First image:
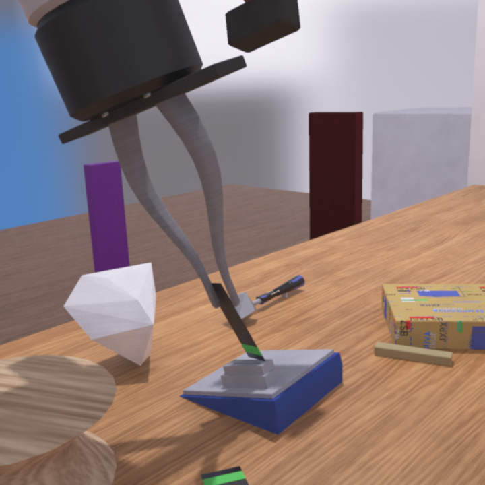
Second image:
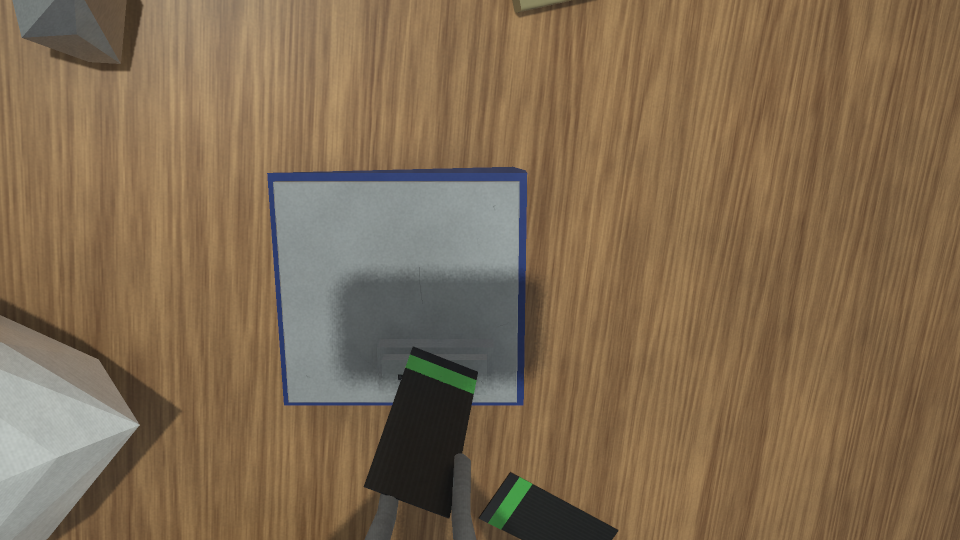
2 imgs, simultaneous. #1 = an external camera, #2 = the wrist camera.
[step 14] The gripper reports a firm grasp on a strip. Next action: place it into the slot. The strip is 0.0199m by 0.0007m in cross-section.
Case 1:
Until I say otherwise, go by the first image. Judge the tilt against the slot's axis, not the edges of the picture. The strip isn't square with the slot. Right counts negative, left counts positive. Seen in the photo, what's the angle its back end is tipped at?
15°
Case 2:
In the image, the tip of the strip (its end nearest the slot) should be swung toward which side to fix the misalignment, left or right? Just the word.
left
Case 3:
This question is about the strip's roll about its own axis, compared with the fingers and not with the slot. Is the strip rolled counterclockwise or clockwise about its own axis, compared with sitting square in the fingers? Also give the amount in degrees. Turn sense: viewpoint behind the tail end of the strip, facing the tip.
clockwise, 22°
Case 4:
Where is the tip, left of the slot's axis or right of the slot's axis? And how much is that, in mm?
right, 6.0 mm
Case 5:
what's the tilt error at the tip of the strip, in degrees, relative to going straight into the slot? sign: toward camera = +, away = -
-7°
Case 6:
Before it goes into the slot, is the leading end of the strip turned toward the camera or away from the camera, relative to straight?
away
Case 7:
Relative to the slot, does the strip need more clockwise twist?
No.
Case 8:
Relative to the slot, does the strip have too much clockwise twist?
Yes.
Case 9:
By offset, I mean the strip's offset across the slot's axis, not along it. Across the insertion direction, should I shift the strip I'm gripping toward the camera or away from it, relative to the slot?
I should shift it toward the camera.
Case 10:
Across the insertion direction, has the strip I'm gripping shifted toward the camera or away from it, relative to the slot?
It has shifted away from the camera.
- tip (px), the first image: [256, 358]
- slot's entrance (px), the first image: [247, 362]
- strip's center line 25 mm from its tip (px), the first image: [236, 323]
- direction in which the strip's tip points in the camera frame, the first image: [0.47, 0.86, 0.20]
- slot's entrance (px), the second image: [434, 377]
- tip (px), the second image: [445, 359]
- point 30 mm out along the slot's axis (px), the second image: [426, 425]
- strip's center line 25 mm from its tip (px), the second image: [429, 417]
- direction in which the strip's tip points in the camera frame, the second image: [0.11, -0.47, 0.87]
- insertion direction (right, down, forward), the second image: [0.00, -0.24, 0.97]
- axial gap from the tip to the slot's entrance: 0.3 mm
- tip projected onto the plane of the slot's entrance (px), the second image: [445, 359]
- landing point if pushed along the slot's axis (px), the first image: [257, 359]
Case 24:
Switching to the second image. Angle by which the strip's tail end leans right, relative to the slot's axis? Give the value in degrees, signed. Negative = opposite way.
-4
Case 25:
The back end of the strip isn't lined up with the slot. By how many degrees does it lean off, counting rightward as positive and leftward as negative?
-4°
